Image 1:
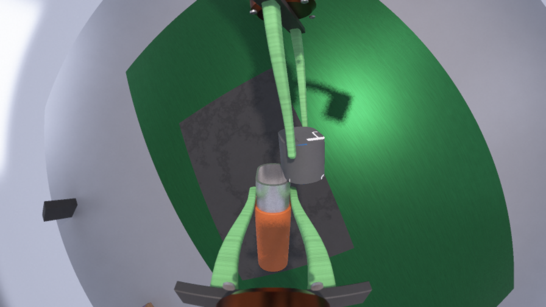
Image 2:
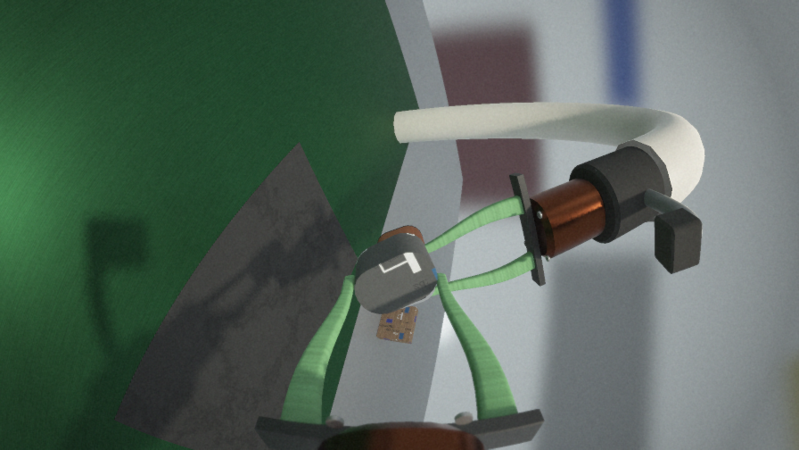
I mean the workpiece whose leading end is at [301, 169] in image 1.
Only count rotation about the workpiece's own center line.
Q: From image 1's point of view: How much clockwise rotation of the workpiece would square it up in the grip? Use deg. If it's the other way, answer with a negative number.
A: 25
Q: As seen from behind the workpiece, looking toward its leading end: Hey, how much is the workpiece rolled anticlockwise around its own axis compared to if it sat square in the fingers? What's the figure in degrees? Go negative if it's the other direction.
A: 25
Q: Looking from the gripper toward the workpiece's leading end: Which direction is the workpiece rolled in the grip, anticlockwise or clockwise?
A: Anticlockwise
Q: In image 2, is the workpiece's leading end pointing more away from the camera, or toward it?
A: Away
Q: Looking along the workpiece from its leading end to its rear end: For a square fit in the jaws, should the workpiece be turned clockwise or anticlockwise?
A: Anticlockwise
